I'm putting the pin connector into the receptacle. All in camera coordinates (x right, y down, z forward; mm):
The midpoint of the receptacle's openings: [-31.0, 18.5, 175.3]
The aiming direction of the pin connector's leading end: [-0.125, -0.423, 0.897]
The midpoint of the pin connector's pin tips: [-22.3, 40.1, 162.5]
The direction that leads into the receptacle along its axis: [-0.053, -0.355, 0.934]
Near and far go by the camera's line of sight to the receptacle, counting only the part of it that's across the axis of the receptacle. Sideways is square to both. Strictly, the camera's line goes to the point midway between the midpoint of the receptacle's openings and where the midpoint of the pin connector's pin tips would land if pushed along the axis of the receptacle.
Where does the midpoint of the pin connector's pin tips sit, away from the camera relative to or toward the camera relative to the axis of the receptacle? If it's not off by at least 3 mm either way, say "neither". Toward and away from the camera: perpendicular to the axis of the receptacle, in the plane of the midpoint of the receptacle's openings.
Away
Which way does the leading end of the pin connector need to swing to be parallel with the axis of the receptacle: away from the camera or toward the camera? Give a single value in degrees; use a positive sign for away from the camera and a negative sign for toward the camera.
3
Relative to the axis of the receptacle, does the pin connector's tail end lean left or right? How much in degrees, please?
Right, 5 degrees
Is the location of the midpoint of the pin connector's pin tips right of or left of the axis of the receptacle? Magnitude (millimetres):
Right, 11 mm
